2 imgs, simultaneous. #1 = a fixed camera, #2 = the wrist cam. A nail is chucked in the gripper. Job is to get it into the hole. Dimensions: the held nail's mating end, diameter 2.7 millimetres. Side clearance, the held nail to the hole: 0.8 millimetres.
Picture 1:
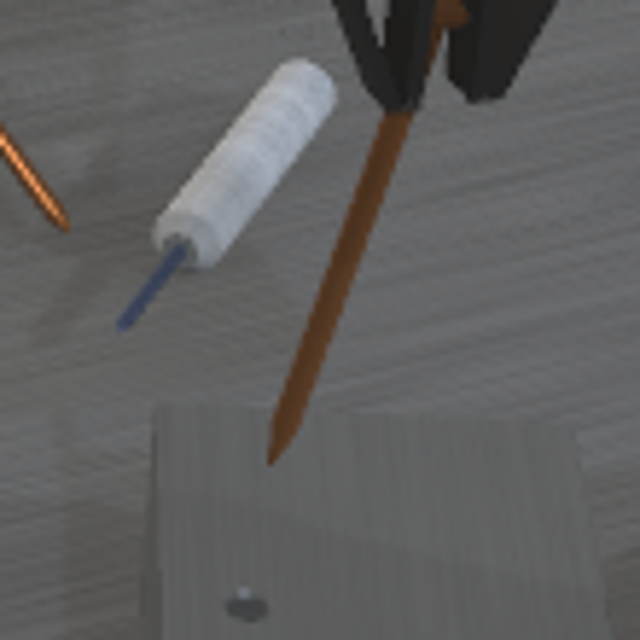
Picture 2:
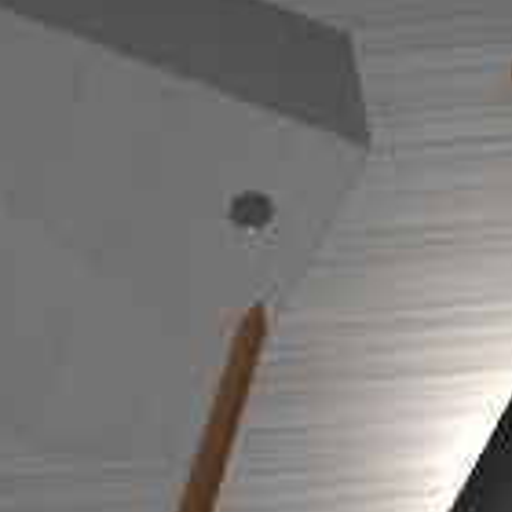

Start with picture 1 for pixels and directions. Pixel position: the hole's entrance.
(247, 606)
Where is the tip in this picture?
(270, 464)
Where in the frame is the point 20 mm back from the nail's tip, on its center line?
(335, 286)
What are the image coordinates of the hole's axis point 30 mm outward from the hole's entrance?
(274, 348)
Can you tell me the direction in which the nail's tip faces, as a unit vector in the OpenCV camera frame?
[-0.24, 0.85, 0.47]
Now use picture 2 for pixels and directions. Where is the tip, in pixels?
(260, 303)
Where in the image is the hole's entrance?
(251, 211)
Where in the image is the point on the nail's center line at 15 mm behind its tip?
(229, 401)
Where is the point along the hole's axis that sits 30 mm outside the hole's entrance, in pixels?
(265, 401)
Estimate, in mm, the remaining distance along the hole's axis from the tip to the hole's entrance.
18 mm
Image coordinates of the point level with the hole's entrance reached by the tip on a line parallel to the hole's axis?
(251, 197)
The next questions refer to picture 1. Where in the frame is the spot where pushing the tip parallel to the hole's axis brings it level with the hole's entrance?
(254, 616)
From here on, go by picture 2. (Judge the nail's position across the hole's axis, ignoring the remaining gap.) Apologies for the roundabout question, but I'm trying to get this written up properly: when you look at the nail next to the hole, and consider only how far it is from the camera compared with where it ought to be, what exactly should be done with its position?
Move it farther from the camera
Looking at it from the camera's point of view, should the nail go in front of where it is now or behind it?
behind
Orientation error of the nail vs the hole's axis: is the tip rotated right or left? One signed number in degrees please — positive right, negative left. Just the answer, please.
12
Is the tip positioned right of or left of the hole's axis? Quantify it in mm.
0 mm
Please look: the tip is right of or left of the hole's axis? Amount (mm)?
0 mm
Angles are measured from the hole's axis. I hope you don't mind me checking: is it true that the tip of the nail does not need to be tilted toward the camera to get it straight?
No
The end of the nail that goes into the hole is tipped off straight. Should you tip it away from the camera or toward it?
toward
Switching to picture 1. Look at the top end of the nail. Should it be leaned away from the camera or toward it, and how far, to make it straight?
Toward the camera, 4 degrees
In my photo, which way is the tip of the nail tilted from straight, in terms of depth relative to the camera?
Toward the camera
